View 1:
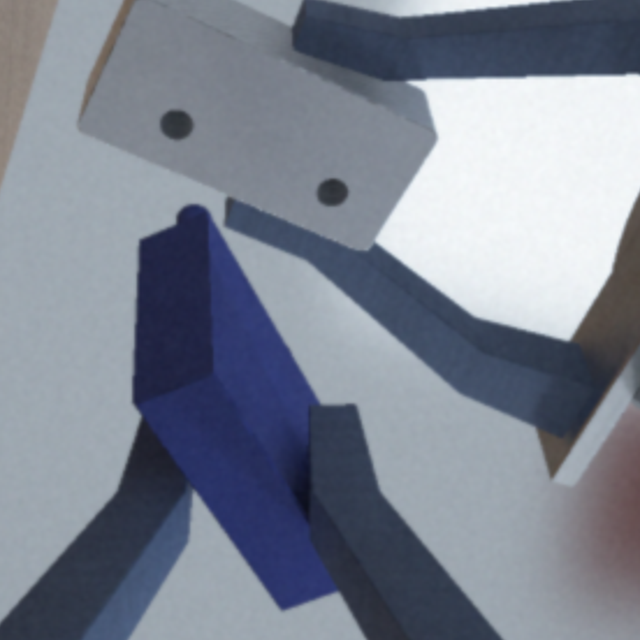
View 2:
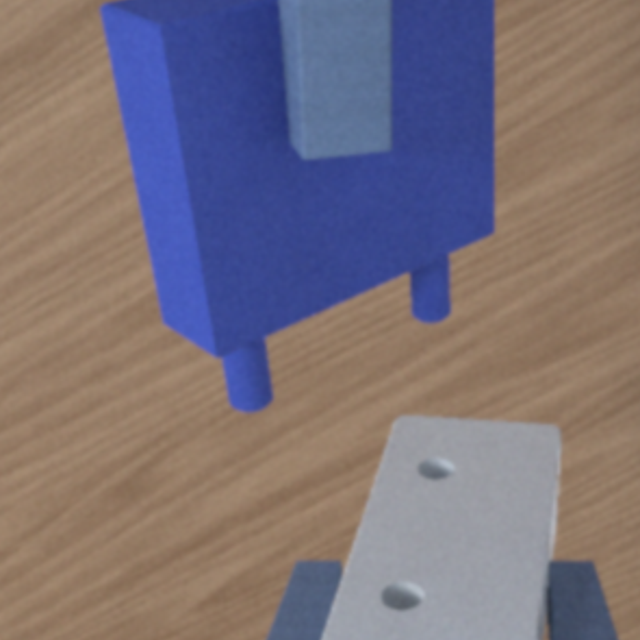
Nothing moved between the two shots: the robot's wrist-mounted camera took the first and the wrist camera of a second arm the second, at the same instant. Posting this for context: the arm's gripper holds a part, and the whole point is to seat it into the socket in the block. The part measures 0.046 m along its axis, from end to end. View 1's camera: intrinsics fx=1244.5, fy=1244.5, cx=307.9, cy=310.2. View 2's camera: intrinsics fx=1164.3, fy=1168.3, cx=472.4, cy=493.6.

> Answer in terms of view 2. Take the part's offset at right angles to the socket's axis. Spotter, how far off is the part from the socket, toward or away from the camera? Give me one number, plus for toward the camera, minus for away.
-1.3 mm

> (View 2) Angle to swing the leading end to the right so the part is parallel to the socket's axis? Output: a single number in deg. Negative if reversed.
-1

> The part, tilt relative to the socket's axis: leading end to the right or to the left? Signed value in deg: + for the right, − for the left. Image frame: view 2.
1

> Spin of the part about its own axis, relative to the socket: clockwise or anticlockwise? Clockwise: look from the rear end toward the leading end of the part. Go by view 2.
clockwise

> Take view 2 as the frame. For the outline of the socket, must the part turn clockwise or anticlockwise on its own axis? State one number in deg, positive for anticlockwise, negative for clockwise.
39

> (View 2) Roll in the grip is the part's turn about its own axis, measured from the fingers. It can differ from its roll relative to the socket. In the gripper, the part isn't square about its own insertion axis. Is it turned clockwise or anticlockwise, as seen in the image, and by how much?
anticlockwise, 24°

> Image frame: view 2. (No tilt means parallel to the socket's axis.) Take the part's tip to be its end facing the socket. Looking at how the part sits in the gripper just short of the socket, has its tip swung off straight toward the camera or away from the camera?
Its tip has swung 3° away from the camera.
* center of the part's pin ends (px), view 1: [236, 288]
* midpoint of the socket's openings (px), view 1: [256, 159]
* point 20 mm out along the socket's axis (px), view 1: [257, 221]
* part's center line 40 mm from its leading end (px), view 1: [248, 469]
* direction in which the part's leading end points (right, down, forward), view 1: [-0.08, -0.60, 0.80]
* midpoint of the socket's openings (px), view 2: [420, 527]
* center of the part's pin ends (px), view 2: [346, 356]
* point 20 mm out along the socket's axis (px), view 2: [415, 405]
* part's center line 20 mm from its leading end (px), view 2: [332, 209]
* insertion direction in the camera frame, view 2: [0.00, 0.81, 0.58]
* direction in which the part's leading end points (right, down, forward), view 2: [0.01, 0.78, 0.62]
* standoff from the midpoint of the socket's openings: 26.8 mm
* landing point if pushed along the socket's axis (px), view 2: [358, 525]
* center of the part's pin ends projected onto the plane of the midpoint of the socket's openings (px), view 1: [237, 200]
